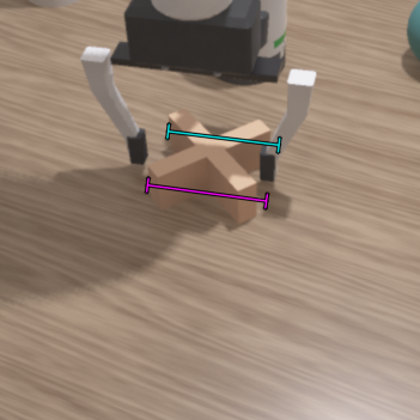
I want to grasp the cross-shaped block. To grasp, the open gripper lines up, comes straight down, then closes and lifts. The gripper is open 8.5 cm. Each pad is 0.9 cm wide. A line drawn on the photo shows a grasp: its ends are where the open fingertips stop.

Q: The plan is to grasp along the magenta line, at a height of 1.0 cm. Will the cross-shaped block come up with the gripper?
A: Yes.
